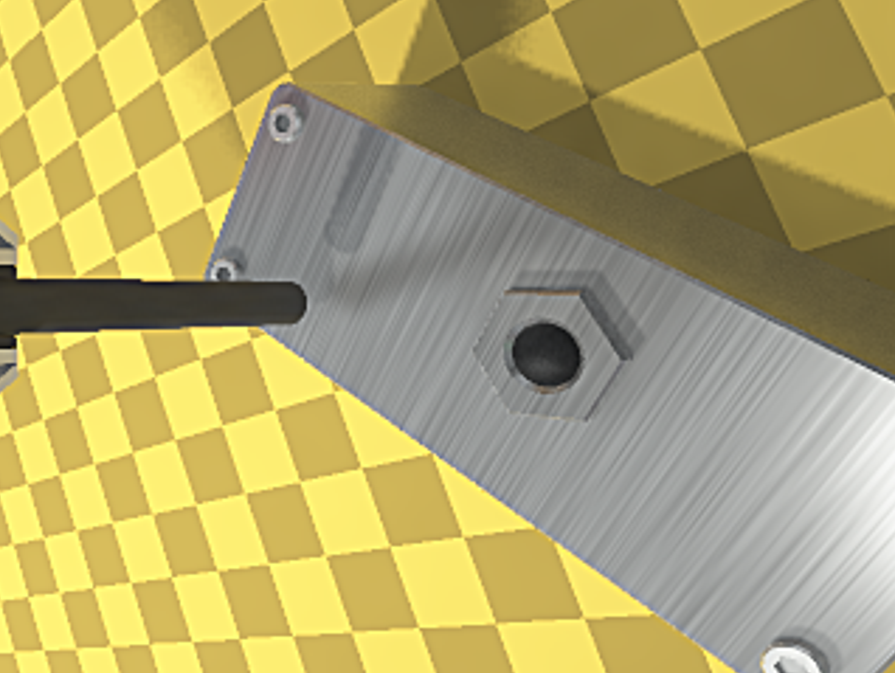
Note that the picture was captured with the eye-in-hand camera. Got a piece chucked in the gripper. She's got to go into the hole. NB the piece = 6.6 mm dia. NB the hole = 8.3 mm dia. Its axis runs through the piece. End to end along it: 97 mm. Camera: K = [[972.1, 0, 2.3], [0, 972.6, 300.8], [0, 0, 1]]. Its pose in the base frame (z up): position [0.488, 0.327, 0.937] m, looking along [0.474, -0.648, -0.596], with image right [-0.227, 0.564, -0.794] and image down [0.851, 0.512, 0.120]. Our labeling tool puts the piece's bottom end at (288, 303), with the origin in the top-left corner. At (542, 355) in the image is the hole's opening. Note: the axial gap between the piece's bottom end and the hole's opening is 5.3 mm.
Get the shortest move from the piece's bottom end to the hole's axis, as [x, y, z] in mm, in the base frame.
[-11.2, 32.8, 0.0]
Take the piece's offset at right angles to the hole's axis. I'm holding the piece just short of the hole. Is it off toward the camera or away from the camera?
It's off away from the camera.
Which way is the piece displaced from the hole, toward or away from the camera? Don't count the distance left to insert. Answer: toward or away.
away
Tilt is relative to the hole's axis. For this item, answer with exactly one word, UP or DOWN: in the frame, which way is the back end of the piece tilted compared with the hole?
UP
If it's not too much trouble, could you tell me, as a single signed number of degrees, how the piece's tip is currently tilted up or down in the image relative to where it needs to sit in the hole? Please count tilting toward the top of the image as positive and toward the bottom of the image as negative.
-5.9°
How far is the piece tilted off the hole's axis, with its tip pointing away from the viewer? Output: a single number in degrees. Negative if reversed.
3.5
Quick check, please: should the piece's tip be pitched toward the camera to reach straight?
Yes
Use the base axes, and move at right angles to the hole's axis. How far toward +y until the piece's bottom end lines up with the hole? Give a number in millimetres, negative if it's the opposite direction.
32.8
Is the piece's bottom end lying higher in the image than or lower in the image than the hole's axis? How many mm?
15.3 mm higher
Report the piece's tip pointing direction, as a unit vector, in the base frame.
[0.12, 0.03, -0.99]
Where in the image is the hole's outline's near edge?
(576, 349)
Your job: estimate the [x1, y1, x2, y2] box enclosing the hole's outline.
[509, 323, 577, 388]
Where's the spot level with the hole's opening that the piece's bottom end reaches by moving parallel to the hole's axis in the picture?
(309, 299)
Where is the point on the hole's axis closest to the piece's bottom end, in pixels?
(522, 362)
